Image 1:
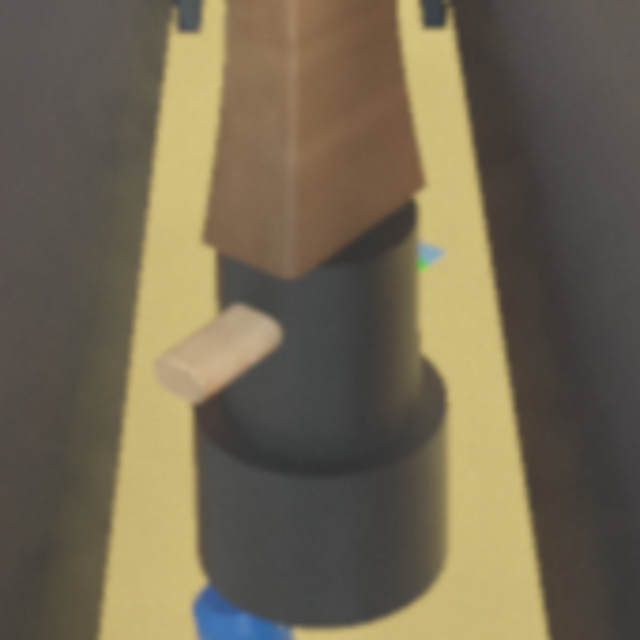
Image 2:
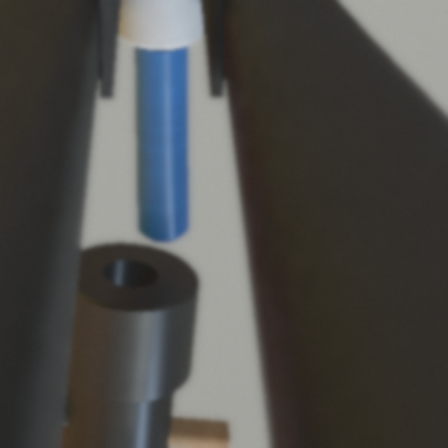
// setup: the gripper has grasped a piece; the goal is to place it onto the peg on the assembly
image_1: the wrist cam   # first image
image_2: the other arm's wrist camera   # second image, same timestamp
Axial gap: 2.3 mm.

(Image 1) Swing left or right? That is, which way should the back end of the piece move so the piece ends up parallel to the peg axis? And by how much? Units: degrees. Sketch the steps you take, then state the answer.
Leading end at [322, 545]
30 mm back along its center line: [314, 101]
If it were straight, that would be at [240, 109]
The difference has a component of 73.6 px right
At about 16.92 px/mm, that's 73.6 / 16.92 = 4.3 mm
Its back end leans asin(4.3 / 30) = 8° that way, so its leading end points left
Final answer: left, 8°
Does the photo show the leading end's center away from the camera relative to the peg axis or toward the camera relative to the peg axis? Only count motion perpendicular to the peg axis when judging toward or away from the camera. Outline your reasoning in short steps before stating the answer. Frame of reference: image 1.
Image 1: leading end at [322, 545], peg at [237, 590]
Image 2: leading end at [130, 273], peg at [163, 232]
Let g be the gap along the axis, d the offset away from image 1's camera, and s the offset to the right in image 1
s ≈ 5.8 mm
In image 1 it looks 1.3 mm out along the axis: 0.79 g + 0.61 d - 0.01 s = 1.3
In image 2 it looks 4.3 mm out along the axis: 0.85 g - 0.38 d + 0.35 s = 4.3
Solving: g = 2.3 mm, d = -0.8 mm
Final answer: toward
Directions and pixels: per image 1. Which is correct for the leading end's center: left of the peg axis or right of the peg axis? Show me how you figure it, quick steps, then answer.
Leading end at [322, 545], peg at [237, 590]
Gap along the axis ≈ 2.3 mm
Pushed straight on, it lands at [328, 577]
Its miss has a component of 92.4 px right
Scale that way ≈ 16.07 px/mm
Offset = 92.4 / 16.07 = 5.7 mm
Final answer: right
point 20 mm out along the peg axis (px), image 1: [180, 308]
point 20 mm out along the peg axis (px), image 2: [164, 384]
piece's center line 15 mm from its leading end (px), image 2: [119, 399]
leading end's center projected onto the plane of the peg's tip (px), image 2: [130, 254]
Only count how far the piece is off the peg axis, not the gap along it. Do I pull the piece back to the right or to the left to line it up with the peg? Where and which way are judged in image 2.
right
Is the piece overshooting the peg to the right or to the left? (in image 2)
left
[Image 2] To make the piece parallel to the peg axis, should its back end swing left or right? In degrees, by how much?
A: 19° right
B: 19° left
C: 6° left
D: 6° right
D
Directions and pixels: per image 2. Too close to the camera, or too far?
Too close.
